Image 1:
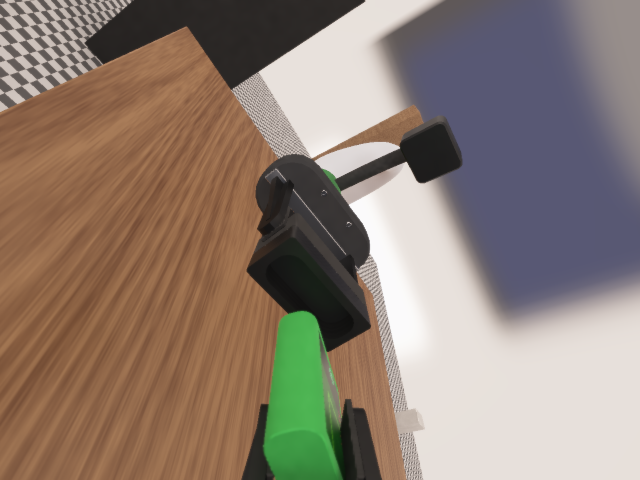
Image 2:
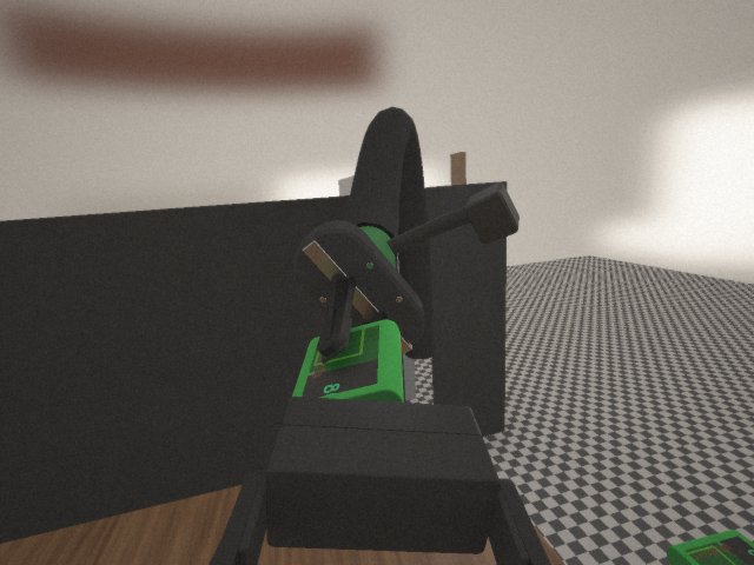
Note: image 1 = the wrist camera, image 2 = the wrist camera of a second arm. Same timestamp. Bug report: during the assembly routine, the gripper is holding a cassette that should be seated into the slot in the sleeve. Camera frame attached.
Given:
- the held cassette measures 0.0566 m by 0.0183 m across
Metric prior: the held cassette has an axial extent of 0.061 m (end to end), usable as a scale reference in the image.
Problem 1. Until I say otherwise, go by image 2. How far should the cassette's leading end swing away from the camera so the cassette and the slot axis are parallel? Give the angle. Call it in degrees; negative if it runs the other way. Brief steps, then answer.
Leading end at (343, 415)
50 mm back along its center line: (352, 350)
If it were straight, that would be at (348, 357)
The difference has a component of 7.3 px towards the camera
At about 1.49 px/mm, that's 7.3 / 1.49 = 4.9 mm
Its back end leans asin(4.9 / 50) = 6° that way, so its leading end points away from the camera
Answer: -6
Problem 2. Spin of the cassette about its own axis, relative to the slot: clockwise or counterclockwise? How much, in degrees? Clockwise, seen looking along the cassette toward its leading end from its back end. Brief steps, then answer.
Across its leading end, its midline runs from (288, 427) to (401, 402)
Matched to the slot, that would run from (283, 409) to (403, 420)
So it's rolled about 23° clockwise
Answer: Clockwise, 23°
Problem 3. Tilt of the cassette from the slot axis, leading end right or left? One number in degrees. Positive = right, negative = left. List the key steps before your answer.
Leading end at (343, 415)
50 mm back along its center line: (352, 350)
If it were straight, that would be at (348, 357)
The difference has a component of 4.3 px right
At about 1.71 px/mm, that's 4.3 / 1.71 = 2.5 mm
Its back end leans asin(2.5 / 50) = 3° that way, so its leading end points left
Answer: -3
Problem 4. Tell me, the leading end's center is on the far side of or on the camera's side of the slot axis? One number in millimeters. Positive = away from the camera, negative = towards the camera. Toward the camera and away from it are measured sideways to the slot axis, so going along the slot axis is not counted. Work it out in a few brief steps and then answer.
Image 2: leading end at (343, 415), slot at (378, 434)
Image 1: leading end at (309, 360), slot at (311, 299)
Let g be the gap along the axis, d the offset away from image 2's camera, and s the offset to the right in image 2
s ≈ -14.9 mm
In image 2 it looks 9.0 mm out along the axis: 0.67 g - 0.74 d - 0.05 s = 9.0
In image 1 it looks 29.0 mm out along the axis: 0.58 g + 0.49 d - 0.65 s = 29.0
Solving: g = 24.2 mm, d = 10.8 mm
Answer: 10.8
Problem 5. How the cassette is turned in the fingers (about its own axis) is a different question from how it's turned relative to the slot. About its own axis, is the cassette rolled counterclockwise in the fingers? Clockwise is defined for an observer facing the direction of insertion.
Yes
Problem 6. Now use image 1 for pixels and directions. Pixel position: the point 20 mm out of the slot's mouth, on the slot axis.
(310, 324)
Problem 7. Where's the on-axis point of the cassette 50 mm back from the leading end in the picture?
(312, 461)
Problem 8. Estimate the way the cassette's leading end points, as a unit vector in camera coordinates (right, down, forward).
[-0.05, -0.33, 0.94]
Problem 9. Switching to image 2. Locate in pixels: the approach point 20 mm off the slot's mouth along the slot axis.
(376, 402)
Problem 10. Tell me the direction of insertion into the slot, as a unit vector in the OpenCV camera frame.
[0.03, 0.34, -0.94]
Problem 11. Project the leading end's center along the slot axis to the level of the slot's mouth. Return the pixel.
(340, 455)
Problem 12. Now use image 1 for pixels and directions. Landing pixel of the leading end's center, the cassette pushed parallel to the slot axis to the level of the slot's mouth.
(311, 327)
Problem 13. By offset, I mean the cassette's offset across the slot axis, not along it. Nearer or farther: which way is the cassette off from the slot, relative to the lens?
Farther
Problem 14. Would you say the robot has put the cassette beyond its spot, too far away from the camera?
Yes
